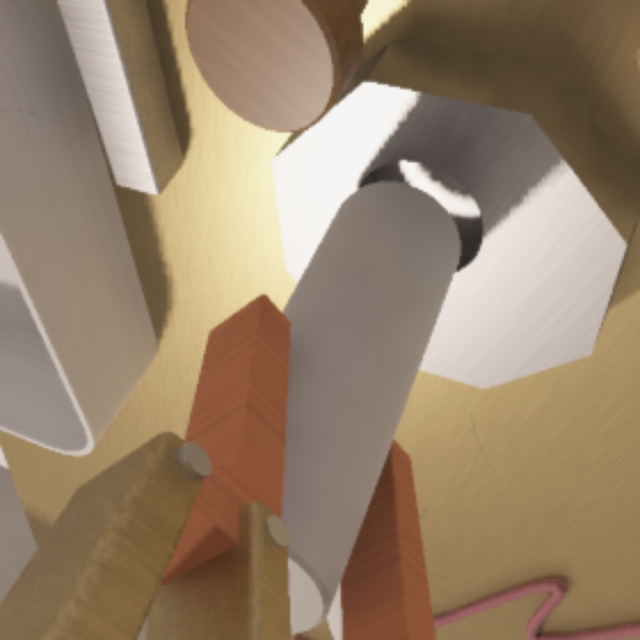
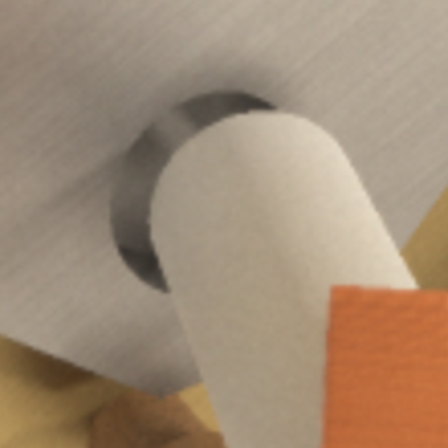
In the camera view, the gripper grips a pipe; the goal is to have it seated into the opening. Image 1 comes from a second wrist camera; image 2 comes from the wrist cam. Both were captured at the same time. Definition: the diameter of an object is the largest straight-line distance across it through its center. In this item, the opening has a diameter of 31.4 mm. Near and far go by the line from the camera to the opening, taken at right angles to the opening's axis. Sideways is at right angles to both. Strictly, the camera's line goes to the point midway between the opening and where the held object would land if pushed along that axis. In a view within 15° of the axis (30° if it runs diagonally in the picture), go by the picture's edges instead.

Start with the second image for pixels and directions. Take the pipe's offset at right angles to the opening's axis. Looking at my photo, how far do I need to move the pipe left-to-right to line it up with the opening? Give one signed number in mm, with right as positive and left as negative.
-3 mm

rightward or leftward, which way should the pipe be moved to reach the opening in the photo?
leftward

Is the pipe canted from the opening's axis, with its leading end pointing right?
yes

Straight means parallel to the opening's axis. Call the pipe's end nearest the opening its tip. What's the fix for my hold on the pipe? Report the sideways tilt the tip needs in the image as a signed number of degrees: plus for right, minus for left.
-11°

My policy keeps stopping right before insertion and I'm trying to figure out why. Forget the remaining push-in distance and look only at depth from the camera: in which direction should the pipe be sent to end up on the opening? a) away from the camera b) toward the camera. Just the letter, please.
b

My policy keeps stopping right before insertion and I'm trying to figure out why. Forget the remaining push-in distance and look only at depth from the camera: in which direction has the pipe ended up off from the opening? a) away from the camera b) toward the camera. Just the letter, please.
a
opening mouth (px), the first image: (417, 222)
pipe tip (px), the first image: (394, 244)
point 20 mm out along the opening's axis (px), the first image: (383, 282)
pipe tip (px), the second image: (253, 212)
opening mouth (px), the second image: (211, 199)
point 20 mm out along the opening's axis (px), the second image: (271, 268)
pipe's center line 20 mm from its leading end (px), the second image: (290, 294)
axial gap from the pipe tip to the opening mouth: 6 mm
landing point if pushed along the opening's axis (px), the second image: (236, 193)
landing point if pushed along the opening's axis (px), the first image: (404, 227)
